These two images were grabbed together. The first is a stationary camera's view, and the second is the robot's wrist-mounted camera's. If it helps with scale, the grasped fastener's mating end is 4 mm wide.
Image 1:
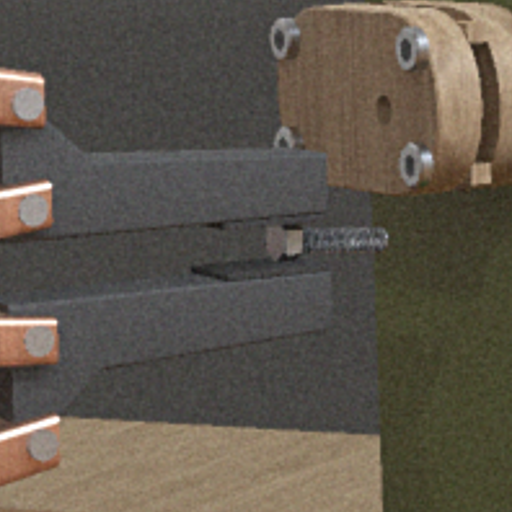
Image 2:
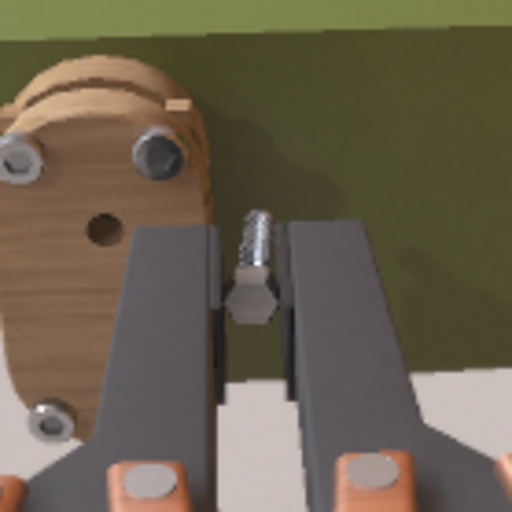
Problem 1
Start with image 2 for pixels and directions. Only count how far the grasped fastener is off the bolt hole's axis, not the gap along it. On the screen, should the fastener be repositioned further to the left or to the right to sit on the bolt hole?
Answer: It should be repositioned further to the left.
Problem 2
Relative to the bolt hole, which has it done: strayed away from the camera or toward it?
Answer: toward
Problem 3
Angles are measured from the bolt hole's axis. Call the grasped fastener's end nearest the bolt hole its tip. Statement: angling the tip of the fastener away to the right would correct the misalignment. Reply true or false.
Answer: false
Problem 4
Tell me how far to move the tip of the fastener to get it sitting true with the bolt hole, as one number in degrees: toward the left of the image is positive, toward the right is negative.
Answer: 5°
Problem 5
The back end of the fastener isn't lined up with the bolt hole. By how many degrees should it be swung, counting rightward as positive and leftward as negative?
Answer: +5°
